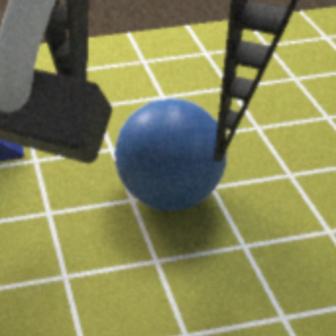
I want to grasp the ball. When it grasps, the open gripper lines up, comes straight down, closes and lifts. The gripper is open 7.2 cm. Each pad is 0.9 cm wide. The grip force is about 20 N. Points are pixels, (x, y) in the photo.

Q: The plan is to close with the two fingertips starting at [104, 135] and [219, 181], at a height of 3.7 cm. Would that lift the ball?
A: Yes.
